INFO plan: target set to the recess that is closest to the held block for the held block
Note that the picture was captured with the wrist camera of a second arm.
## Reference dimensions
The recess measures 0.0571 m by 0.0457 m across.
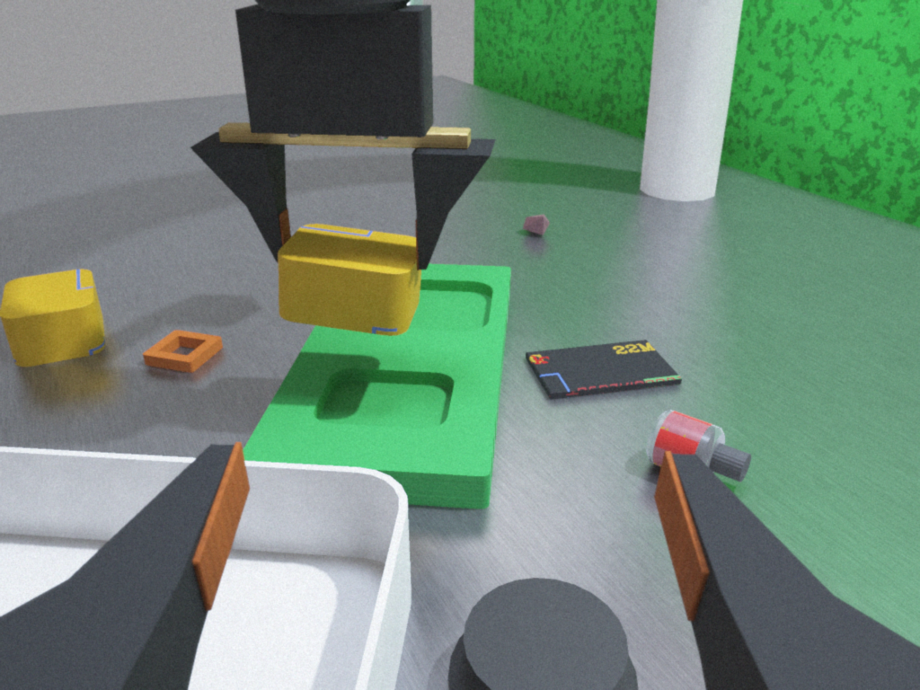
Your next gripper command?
Tilt the held block's rear end 5.7° to the left, pivoting on its bottom. Shift the held block 13 mm to the right and 19 mm nearer to the camera. Then push it straight in.

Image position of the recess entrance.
x=386, y=396

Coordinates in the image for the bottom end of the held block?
x=351, y=307

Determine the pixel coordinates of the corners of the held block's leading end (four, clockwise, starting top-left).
x=304, y=279, x=421, y=295, x=404, y=338, x=273, y=319

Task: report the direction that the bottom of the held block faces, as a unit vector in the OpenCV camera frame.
[-0.09, 0.88, 0.47]

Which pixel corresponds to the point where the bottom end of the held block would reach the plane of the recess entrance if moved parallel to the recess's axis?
x=356, y=376
